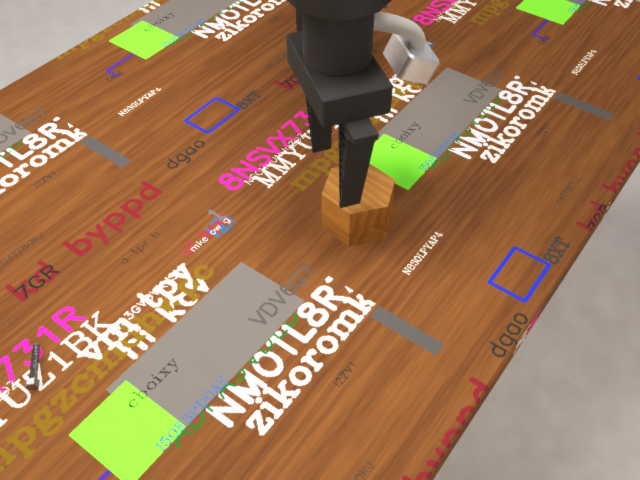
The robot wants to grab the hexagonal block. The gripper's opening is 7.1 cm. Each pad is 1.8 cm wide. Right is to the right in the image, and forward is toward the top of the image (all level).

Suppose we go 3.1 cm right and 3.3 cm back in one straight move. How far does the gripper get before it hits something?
All the way
